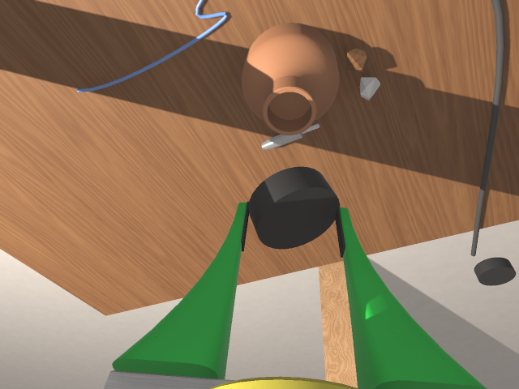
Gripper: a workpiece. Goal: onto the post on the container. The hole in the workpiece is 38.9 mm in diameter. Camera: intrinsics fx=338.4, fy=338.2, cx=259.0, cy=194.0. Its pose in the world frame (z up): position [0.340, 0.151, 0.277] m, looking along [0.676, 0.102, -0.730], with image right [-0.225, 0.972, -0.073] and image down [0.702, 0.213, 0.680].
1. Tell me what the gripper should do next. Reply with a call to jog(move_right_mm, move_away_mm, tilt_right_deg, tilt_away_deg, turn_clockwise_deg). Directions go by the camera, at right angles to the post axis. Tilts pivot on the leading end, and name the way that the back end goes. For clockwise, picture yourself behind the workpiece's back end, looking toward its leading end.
jog(0.1, 0.2, -22, -3, 0)

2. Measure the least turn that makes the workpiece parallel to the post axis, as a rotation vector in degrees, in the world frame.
[22, 3, 0]

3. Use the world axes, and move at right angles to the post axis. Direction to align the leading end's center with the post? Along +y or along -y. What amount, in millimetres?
+y, 0.2 mm

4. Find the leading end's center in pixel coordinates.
(287, 199)

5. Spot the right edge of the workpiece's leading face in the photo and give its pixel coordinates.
(325, 188)

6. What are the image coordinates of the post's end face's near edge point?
(289, 88)

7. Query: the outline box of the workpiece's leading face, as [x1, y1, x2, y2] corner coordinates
[248, 166, 325, 227]

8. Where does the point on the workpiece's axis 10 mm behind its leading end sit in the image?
(295, 213)

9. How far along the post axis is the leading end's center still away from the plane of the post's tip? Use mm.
86.0 mm

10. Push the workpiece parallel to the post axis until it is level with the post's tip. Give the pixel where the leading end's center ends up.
(289, 112)

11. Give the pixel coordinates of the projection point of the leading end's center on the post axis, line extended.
(288, 199)
